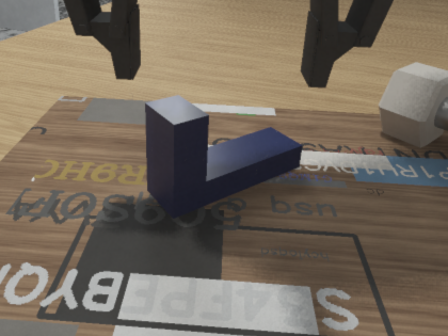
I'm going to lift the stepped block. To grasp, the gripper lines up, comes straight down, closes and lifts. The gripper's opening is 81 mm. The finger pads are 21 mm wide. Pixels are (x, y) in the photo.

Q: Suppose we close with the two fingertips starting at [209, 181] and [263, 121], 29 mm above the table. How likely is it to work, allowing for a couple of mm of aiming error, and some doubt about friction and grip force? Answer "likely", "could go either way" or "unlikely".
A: unlikely
